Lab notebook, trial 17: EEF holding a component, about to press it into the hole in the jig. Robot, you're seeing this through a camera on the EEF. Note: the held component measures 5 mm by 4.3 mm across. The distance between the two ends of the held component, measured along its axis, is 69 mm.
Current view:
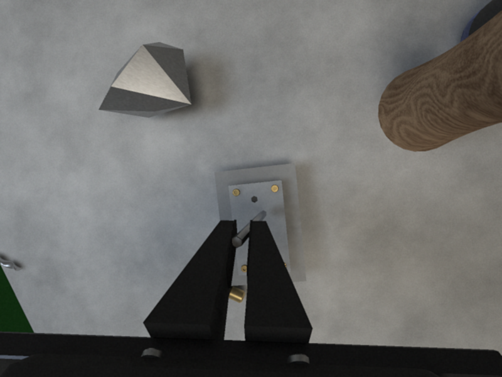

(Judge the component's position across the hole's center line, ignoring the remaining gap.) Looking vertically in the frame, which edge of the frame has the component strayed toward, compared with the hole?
The bottom edge
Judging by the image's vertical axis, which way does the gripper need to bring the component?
Up
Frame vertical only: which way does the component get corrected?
Toward the top
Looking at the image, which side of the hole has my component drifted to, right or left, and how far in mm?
Right, 7.2 mm
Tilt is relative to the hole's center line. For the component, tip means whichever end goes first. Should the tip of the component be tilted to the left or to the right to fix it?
The tip should be tilted to the left.
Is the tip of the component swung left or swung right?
It's swung right.
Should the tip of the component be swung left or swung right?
It should be swung left.
